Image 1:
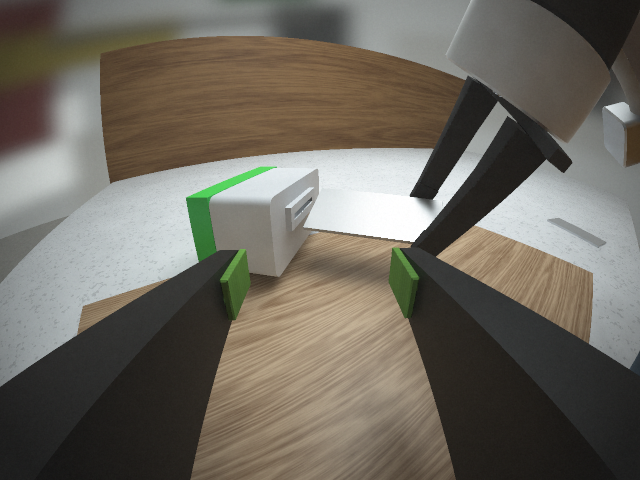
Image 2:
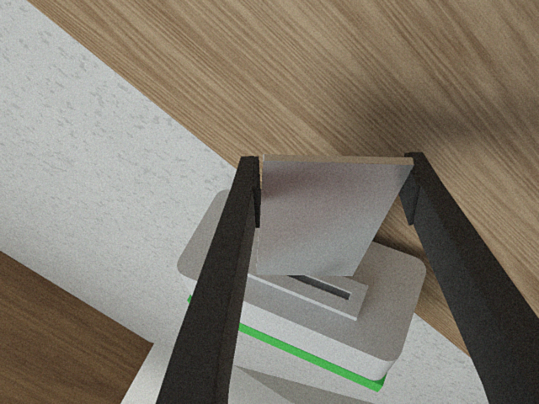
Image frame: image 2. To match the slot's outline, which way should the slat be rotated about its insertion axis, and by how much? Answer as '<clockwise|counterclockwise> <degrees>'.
clockwise 24

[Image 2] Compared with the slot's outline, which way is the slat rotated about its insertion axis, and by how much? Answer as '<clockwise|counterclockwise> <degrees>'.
counterclockwise 24

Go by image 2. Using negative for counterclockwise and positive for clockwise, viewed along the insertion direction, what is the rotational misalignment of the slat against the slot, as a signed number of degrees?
-24°

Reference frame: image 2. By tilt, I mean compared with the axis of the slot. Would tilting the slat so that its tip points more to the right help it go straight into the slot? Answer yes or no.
yes

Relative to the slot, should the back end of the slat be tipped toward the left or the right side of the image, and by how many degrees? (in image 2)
Toward the left side, 5 degrees

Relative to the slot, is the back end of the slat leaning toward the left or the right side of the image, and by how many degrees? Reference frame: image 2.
Toward the right side, 5 degrees
